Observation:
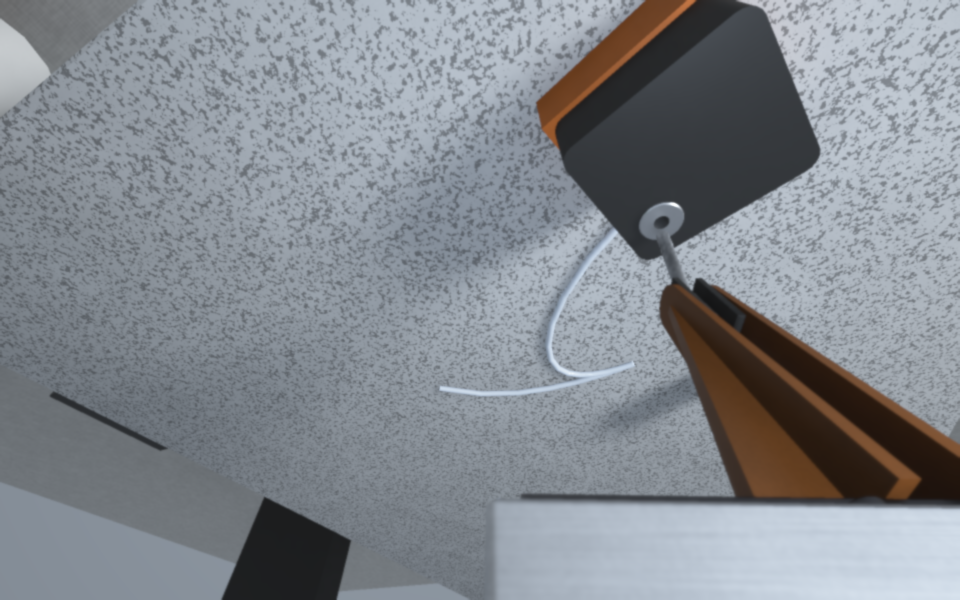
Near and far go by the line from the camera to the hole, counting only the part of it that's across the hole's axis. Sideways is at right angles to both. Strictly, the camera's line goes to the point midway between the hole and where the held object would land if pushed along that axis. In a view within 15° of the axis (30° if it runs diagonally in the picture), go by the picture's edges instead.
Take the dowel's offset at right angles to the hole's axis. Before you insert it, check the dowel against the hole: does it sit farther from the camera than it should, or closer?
Farther

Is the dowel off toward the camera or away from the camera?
away from the camera

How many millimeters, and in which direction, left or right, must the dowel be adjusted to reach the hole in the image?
2.0 mm, right

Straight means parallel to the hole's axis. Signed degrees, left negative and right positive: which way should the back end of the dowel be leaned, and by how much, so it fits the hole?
+5°

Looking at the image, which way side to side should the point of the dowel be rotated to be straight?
Left

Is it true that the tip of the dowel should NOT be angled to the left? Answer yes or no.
no
